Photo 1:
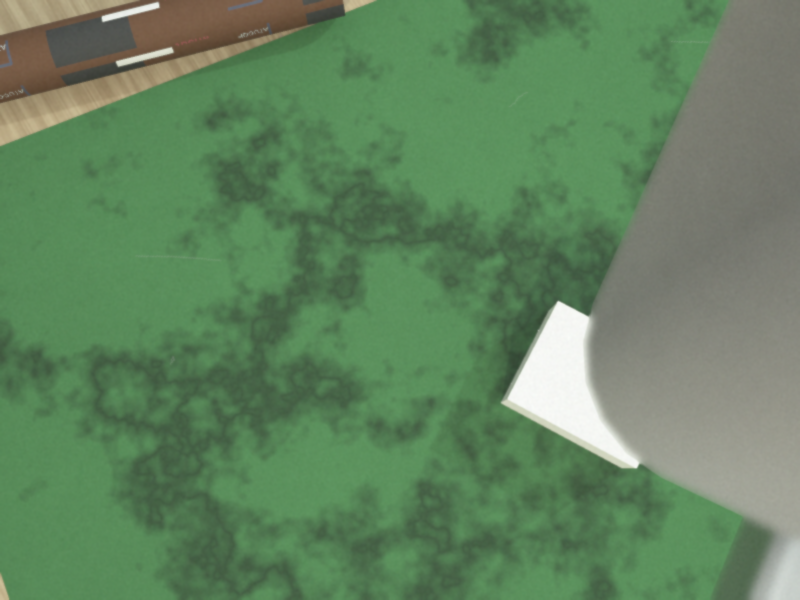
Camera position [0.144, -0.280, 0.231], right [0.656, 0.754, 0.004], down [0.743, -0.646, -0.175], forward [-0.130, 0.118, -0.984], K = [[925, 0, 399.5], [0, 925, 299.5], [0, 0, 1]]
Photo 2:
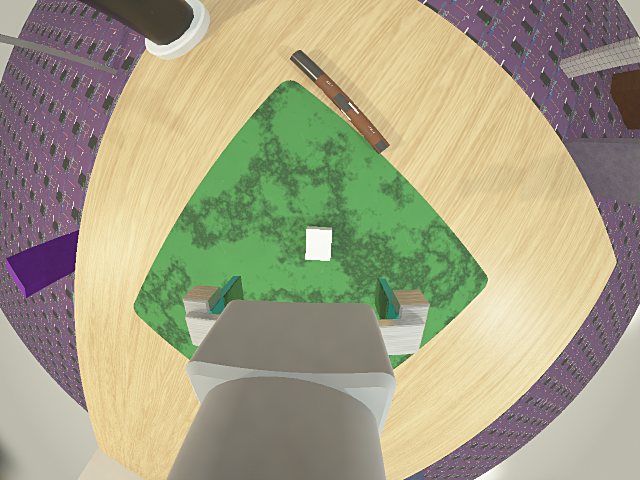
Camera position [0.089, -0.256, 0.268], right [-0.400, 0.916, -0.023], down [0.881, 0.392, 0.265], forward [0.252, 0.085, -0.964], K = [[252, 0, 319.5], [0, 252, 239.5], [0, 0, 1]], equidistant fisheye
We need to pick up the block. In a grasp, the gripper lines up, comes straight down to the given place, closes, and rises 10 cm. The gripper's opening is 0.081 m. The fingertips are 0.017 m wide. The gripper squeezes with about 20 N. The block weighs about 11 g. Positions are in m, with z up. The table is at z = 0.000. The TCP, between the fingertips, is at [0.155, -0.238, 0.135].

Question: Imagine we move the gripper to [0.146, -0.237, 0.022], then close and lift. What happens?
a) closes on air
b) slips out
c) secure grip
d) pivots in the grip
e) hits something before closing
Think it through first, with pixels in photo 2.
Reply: Open fingertips: [280, 231] and [360, 232]
Their height above the table: 0.022 m
Way in: clear.
Between the pads: nothing. They close 0.008 m short of it.
Answer: a

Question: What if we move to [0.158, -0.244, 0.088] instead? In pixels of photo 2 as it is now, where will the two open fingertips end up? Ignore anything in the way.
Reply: [252, 261] and [356, 263]

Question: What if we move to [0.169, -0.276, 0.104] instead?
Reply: [206, 264] and [311, 267]

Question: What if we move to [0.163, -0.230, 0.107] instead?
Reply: [261, 284] and [373, 286]

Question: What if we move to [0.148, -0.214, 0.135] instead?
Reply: [282, 294] and [413, 293]

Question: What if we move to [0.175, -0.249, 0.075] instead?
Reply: [244, 271] and [339, 273]

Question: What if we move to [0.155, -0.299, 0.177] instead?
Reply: [120, 272] and [263, 283]

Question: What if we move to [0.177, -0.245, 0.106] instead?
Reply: [236, 291] and [345, 294]
